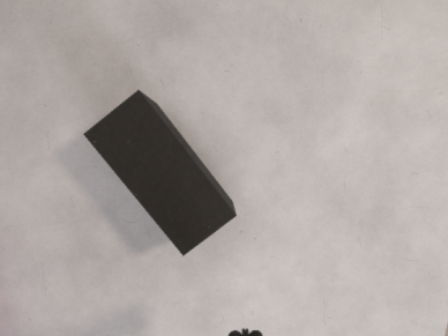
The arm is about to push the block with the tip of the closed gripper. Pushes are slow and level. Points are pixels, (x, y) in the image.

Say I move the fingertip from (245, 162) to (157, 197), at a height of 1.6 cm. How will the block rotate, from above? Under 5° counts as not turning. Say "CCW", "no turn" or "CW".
CW

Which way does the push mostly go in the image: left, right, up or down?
left
